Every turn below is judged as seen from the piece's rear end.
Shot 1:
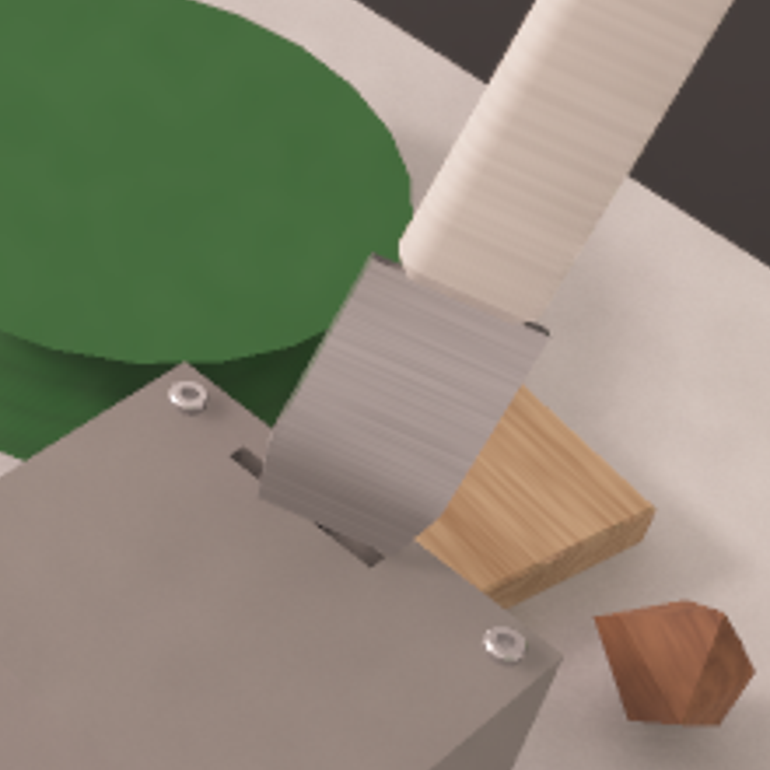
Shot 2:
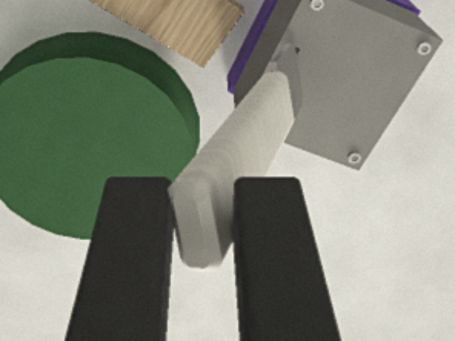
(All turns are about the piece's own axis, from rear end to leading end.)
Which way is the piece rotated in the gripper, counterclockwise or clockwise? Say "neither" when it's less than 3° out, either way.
counterclockwise
